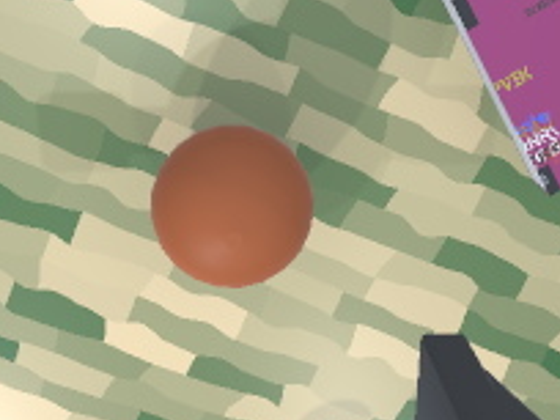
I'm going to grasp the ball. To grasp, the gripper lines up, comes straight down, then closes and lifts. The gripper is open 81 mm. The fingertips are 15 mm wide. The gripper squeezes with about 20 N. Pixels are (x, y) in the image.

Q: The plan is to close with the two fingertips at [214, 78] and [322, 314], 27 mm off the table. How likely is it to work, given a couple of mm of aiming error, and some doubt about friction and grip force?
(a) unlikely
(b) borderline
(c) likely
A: c
